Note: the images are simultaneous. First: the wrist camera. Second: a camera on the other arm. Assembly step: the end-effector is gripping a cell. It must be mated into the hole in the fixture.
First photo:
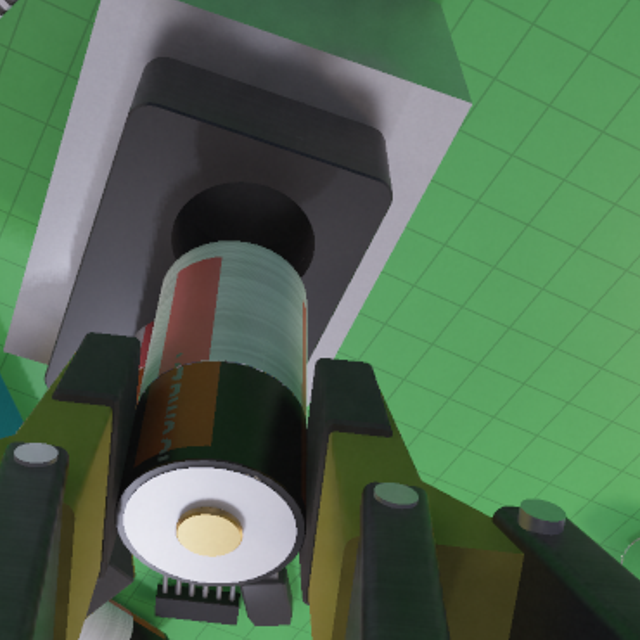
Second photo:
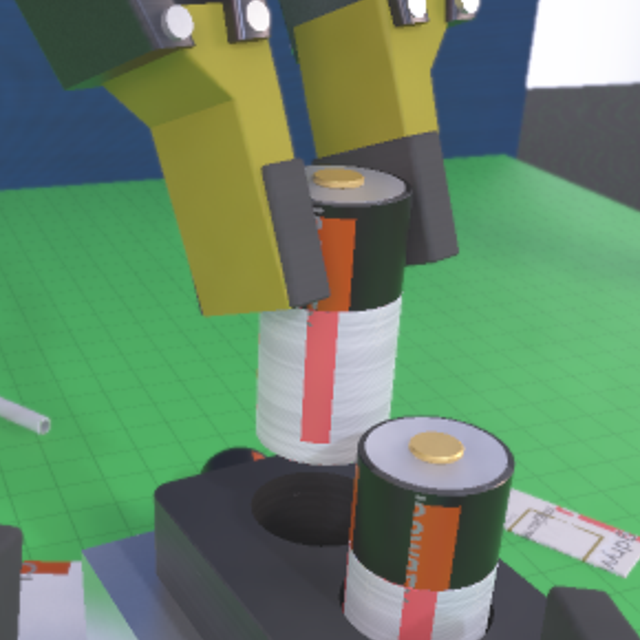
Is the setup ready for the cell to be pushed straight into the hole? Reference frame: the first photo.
Yes. It's lined up and straight, so slide it straight in.
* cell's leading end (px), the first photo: x=233, y=299
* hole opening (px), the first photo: x=242, y=243
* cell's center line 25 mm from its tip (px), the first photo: x=223, y=398
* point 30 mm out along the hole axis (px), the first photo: x=232, y=345
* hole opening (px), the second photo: x=318, y=507
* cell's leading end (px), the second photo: x=321, y=432
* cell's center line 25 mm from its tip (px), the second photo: x=329, y=315
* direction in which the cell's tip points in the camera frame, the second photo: [-0.04, 0.88, 0.48]
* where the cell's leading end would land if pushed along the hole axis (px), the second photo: x=316, y=508
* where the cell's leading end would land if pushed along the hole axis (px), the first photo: x=239, y=243
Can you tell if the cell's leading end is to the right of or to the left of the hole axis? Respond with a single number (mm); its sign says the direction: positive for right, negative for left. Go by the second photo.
-0.4
